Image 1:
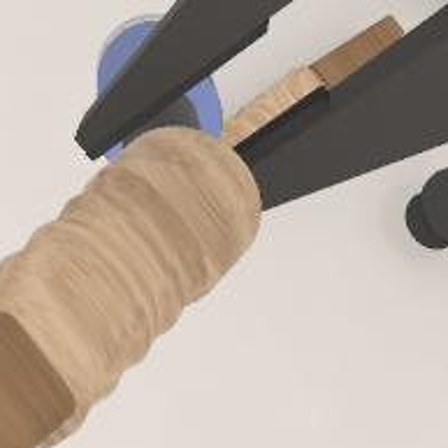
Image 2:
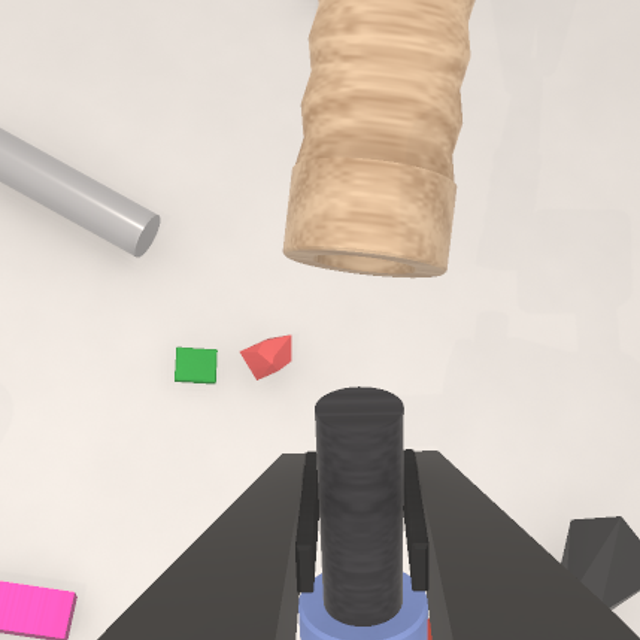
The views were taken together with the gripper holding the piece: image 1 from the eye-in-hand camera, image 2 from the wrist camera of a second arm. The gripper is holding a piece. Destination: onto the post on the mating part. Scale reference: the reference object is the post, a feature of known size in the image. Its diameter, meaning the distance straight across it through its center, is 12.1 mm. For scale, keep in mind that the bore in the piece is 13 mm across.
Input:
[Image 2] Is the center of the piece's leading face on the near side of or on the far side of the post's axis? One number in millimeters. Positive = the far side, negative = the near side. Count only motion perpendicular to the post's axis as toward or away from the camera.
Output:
-2.5

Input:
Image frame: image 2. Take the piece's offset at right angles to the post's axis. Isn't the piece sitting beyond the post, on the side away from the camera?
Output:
No

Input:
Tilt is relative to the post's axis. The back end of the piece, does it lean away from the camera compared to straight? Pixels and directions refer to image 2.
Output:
Yes

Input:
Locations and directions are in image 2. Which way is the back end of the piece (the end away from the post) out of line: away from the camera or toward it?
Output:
Away from the camera

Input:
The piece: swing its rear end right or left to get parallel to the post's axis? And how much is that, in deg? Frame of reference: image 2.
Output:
left, 8°

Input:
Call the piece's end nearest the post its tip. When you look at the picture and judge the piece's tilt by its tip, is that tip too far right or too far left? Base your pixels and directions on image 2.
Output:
The tip is too far left.

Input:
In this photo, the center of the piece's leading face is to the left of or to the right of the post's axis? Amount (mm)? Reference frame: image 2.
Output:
right, 1.0 mm

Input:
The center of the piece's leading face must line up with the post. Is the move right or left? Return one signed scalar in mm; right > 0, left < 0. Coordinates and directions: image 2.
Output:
-1.0
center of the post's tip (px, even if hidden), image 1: (167, 176)
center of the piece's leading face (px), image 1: (185, 200)
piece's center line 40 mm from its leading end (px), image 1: (31, 352)
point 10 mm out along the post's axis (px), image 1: (170, 195)
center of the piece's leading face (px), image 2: (364, 264)
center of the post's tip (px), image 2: (359, 407)
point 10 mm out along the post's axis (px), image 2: (357, 339)
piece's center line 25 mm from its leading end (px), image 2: (388, 58)
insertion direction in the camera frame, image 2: [0.03, 0.87, 0.50]
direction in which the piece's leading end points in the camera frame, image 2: [-0.11, 0.99, 0.04]
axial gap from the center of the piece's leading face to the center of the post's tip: 21.2 mm
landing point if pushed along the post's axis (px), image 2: (366, 416)
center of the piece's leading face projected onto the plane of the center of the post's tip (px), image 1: (178, 160)

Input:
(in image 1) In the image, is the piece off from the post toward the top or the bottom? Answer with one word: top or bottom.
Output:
top
